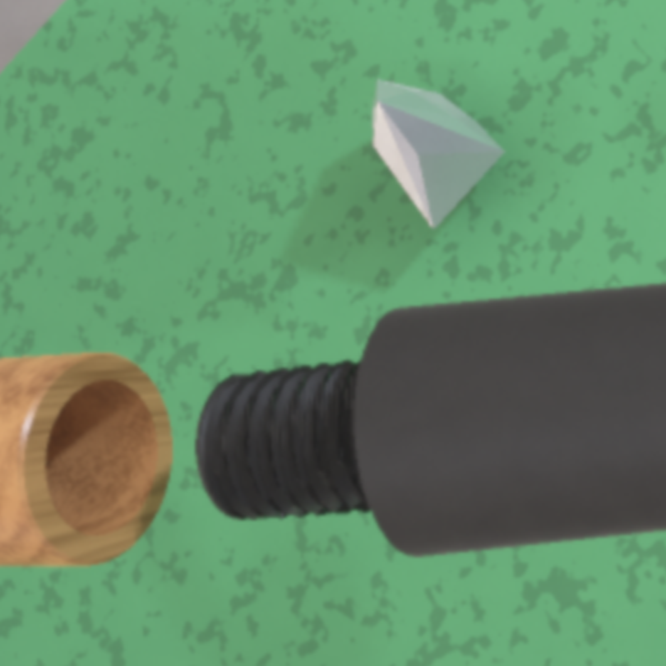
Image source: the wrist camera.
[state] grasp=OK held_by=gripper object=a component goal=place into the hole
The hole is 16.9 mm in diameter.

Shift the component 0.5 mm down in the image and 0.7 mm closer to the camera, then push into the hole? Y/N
No. Swing the component's tail end 3° down in the image, pivoting on its tip. Then make that move, and guide it straight in.
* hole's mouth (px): (105, 456)
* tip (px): (239, 447)
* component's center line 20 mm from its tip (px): (410, 429)
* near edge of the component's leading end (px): (195, 448)
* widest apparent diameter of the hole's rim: 156 px
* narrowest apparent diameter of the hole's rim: 111 px
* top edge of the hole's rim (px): (109, 379)
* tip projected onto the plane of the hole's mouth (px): (110, 451)
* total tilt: 3°
